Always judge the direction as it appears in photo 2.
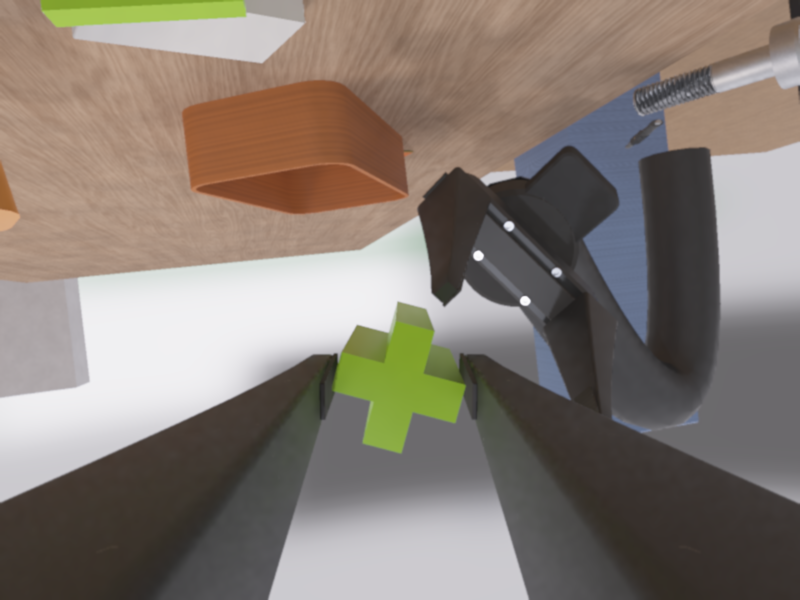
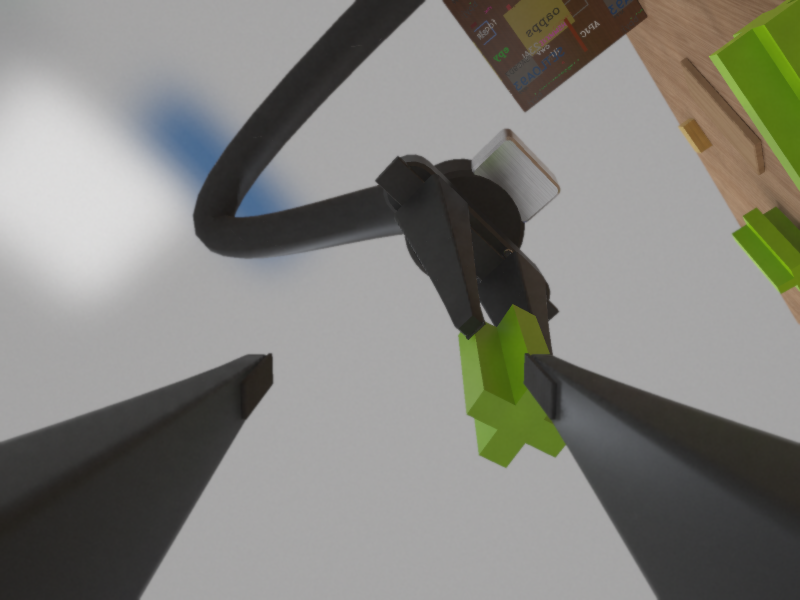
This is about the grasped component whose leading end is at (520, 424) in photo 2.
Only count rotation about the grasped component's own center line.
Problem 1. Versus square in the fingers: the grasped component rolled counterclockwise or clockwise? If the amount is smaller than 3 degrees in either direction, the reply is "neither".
counterclockwise

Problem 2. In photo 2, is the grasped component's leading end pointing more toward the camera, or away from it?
toward

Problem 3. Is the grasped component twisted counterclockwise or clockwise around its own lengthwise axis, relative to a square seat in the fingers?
counterclockwise

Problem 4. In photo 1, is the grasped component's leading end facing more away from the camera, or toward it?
away
